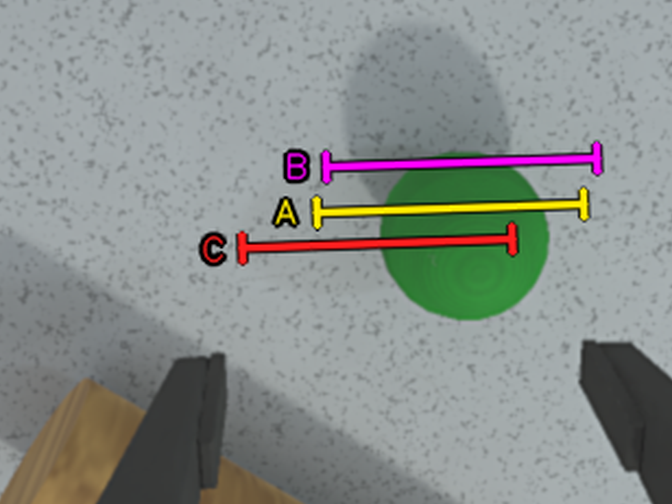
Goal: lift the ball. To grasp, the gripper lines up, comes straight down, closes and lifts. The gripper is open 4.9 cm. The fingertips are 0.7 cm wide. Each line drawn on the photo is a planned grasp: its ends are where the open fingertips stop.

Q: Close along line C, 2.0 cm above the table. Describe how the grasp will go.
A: A finger hits the ball on the way in.
